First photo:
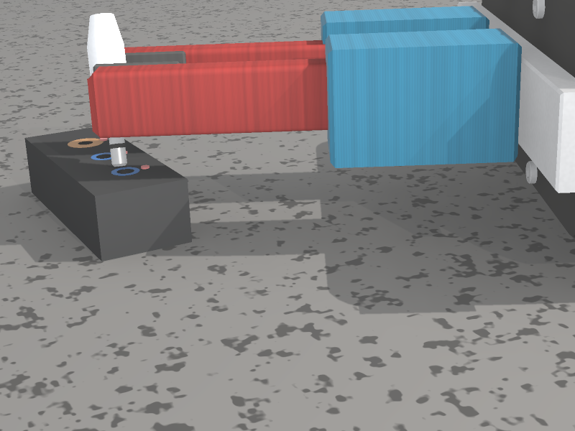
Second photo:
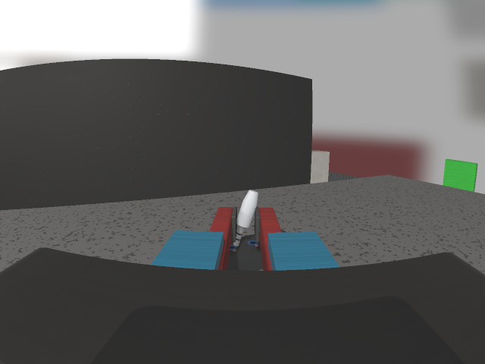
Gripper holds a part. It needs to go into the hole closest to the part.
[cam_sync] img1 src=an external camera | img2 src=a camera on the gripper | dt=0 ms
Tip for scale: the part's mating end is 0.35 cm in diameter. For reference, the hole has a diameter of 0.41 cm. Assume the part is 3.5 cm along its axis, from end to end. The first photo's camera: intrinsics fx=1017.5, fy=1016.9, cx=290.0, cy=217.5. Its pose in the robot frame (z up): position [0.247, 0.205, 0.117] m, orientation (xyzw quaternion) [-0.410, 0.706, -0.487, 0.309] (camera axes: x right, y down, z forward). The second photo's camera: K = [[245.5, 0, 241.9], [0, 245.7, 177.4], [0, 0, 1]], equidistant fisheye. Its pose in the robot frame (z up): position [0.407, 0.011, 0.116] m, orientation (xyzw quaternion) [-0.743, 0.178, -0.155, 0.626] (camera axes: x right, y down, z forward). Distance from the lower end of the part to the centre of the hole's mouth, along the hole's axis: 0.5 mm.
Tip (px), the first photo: [119, 166]
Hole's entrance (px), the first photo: [125, 171]
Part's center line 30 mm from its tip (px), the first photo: [104, 37]
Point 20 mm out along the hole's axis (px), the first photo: [117, 85]
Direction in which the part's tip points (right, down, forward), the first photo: [0.11, 0.99, 0.03]
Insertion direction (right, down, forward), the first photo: [0.04, 0.94, 0.33]
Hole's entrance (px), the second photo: [231, 247]
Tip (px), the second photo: [235, 245]
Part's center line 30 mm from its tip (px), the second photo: [251, 199]
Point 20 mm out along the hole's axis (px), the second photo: [230, 216]
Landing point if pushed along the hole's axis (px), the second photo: [235, 246]
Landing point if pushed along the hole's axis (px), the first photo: [120, 168]
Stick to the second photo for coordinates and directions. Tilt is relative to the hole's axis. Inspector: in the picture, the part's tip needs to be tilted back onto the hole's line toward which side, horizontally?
Right
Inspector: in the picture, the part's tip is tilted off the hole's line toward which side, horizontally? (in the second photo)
Left
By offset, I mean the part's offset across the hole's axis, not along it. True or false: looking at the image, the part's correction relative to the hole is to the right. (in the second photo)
False
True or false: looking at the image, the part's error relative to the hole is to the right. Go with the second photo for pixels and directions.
True
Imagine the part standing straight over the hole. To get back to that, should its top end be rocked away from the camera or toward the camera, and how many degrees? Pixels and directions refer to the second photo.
Toward the camera, 4 degrees.
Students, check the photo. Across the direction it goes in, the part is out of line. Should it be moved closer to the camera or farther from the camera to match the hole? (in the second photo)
Closer
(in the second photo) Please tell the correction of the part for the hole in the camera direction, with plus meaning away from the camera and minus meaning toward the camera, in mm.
-1.5 mm
